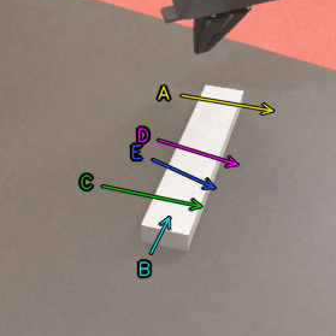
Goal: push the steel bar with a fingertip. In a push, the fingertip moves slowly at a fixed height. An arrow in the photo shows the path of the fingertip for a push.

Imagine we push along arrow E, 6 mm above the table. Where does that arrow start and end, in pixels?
From [152, 159] to [213, 187]

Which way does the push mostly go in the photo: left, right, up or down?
right

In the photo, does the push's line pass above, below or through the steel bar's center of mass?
Below it

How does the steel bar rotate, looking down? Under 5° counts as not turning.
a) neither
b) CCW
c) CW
b
